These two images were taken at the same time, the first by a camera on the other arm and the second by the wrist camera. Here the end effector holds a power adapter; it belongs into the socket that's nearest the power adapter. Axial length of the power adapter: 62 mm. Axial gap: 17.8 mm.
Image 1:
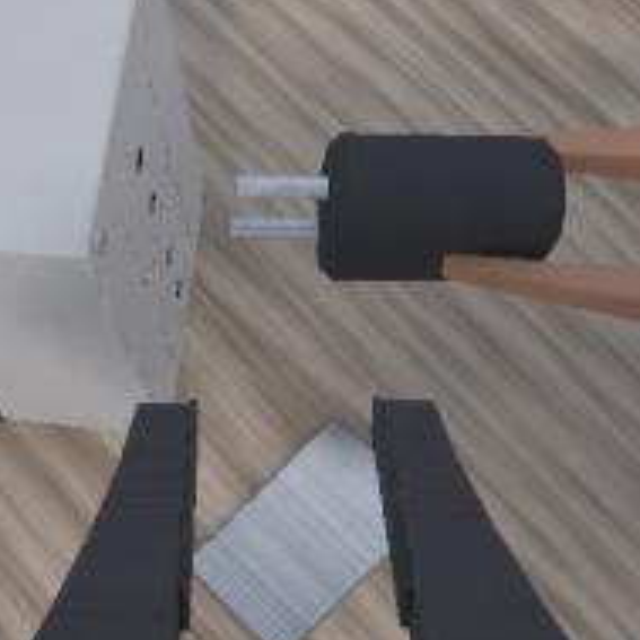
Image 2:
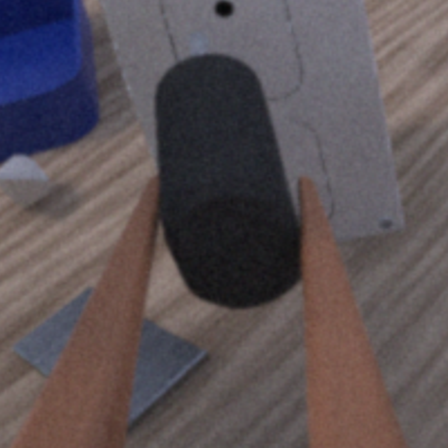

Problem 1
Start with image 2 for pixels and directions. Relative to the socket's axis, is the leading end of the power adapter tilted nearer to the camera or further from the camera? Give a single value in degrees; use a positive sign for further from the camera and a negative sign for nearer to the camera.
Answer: -3.7

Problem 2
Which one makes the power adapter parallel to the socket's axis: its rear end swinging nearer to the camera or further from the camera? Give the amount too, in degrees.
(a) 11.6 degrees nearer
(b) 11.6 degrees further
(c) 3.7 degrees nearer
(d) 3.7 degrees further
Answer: c

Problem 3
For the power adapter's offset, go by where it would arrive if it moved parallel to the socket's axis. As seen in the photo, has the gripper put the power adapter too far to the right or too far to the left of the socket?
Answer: It has put it too far to the left.

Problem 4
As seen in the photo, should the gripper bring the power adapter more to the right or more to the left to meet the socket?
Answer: It should bring it more to the right.

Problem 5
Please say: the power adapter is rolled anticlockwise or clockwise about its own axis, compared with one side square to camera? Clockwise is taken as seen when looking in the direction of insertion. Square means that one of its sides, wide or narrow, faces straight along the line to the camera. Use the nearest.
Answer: Anticlockwise

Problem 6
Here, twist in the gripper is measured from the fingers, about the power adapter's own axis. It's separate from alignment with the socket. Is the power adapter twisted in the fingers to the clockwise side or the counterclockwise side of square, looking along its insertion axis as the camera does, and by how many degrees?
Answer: the counterclockwise side, 12.4 degrees

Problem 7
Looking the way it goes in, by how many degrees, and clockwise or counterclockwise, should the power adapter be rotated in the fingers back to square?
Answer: It should be rotated 12.4° clockwise back to square.

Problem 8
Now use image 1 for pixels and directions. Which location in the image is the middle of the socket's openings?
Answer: (146,182)

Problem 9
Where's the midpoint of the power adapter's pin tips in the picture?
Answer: (231,207)

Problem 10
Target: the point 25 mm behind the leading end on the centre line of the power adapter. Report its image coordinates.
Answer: (359,208)

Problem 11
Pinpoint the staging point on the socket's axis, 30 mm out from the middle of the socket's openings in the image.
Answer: (297,194)

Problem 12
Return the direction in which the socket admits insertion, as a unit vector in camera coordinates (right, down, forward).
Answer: [-0.99, -0.08, 0.09]

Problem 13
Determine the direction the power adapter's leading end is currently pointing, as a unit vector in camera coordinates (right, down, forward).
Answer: [-1.00, -0.01, -0.07]

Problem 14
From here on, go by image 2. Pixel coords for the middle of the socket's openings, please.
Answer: (232,40)

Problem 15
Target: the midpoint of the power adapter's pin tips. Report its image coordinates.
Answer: (208,70)

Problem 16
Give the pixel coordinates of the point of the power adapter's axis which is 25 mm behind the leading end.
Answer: (218,132)

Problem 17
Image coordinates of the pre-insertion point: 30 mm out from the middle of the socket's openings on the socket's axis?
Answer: (226,99)

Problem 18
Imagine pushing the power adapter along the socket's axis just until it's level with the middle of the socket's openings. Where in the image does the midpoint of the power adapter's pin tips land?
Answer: (212,37)

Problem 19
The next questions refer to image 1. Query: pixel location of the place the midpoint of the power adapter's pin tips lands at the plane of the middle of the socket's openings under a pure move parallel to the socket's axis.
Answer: (141,200)

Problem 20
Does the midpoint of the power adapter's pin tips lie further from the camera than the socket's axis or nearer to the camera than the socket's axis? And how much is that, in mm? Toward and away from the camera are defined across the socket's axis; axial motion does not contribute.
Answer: 3.8 mm nearer

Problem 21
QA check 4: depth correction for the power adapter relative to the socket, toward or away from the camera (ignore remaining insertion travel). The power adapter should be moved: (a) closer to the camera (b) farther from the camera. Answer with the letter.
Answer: b
